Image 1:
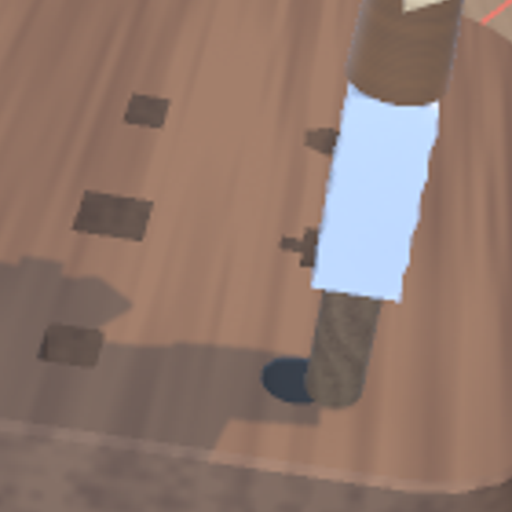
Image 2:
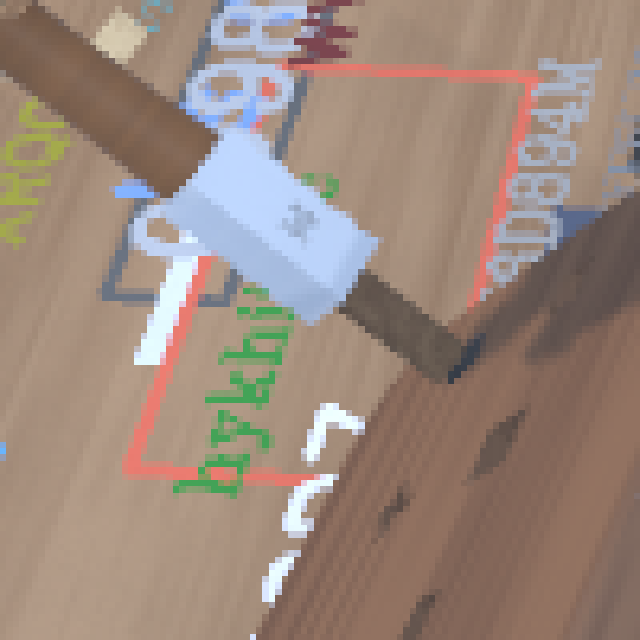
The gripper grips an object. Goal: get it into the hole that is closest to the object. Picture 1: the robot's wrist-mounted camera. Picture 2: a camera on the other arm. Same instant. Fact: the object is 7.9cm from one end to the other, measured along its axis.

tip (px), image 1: (333, 387)
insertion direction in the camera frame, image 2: [0.74, 0.56, 0.39]
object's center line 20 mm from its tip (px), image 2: (275, 231)
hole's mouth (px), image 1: (295, 379)
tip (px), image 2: (450, 363)
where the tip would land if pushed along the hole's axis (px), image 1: (333, 390)
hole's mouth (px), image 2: (466, 358)
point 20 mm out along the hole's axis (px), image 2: (285, 231)
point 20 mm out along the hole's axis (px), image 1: (339, 163)
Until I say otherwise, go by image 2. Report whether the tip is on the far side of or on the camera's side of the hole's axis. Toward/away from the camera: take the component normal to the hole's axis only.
far side
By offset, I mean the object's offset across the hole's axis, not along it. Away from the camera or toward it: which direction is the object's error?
Away from the camera.
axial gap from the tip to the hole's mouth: 0.2 mm
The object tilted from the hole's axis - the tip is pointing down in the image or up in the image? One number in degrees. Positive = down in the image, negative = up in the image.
2
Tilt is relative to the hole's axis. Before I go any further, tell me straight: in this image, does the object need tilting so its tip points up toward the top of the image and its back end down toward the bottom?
Yes
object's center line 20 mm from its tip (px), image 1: (376, 177)
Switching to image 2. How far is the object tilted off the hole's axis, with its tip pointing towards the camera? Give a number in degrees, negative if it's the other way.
1
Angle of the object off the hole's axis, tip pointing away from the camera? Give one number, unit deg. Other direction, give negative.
-1
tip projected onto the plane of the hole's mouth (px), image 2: (452, 364)
